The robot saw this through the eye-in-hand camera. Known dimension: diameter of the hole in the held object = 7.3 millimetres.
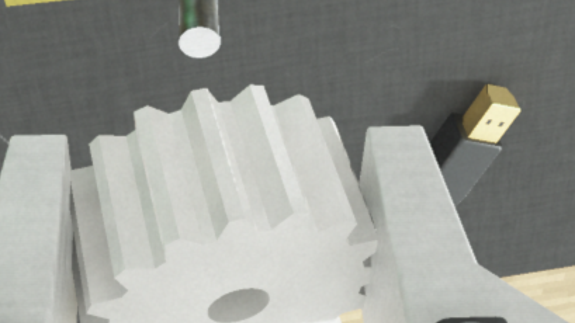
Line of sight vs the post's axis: 43°
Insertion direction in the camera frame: [-0.03, -0.62, 0.78]
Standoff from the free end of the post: 25.6 mm
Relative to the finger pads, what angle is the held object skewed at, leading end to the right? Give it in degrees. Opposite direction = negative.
-11
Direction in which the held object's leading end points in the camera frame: [-0.22, -0.67, 0.71]
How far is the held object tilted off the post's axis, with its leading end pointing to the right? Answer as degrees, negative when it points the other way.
-11
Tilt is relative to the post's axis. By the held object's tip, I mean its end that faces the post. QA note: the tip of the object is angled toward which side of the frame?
Left
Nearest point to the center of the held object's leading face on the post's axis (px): (205, 182)
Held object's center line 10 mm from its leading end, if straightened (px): (206, 246)
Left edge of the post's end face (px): (179, 43)
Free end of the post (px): (199, 42)
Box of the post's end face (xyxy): [179, 27, 219, 57]
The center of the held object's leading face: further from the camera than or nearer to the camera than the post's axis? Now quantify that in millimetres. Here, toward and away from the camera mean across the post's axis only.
0.5 mm nearer
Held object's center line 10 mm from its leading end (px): (222, 248)
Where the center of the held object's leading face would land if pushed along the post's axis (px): (197, 39)
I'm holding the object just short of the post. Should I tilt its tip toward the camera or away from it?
Away from the camera.
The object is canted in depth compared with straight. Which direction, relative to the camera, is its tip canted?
Toward the camera
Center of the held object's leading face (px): (203, 179)
